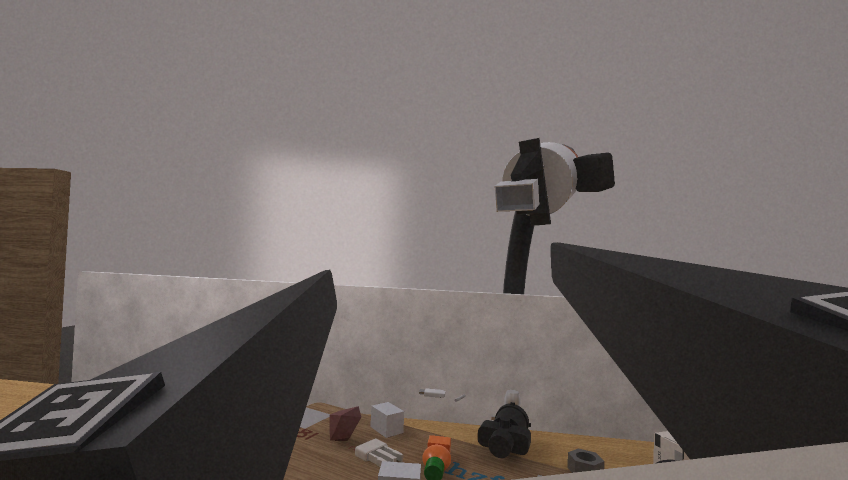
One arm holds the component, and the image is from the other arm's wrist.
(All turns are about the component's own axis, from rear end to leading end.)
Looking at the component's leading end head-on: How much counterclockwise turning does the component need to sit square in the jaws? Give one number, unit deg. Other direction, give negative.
4.6
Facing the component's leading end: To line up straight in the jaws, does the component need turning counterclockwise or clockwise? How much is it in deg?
4.6° counterclockwise
